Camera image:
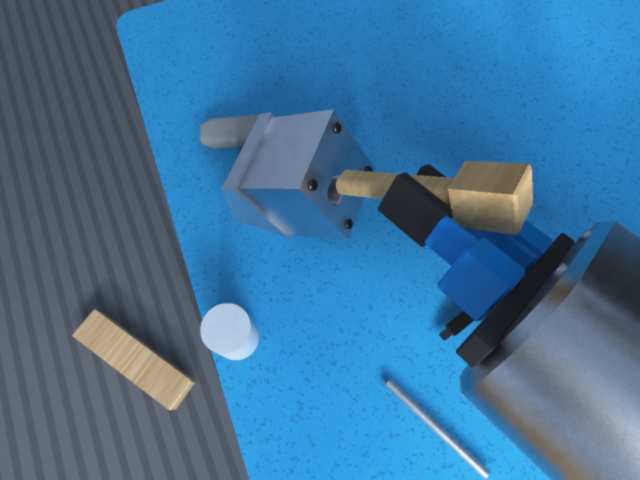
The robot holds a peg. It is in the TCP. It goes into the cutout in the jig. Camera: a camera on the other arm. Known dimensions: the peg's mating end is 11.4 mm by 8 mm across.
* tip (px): (344, 182)
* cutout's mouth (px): (336, 190)
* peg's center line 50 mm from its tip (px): (461, 193)
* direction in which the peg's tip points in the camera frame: [-0.76, -0.16, 0.63]
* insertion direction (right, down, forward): [-0.78, -0.07, 0.62]
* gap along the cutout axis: 8.2 mm
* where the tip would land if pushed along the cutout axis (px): (328, 182)
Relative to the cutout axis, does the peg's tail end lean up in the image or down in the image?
down
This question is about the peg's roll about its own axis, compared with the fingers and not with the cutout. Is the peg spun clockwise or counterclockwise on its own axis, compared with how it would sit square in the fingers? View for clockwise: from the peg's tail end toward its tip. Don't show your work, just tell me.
counterclockwise
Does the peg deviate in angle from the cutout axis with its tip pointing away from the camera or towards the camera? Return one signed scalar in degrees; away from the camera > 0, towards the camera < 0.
2
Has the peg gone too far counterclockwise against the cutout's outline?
No
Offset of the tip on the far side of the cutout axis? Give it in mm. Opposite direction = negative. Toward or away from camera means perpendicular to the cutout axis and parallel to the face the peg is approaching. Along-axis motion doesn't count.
-5.7
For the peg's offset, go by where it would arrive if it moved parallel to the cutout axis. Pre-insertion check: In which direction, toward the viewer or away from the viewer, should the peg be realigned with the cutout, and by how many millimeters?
Away from the viewer, 5.7 mm
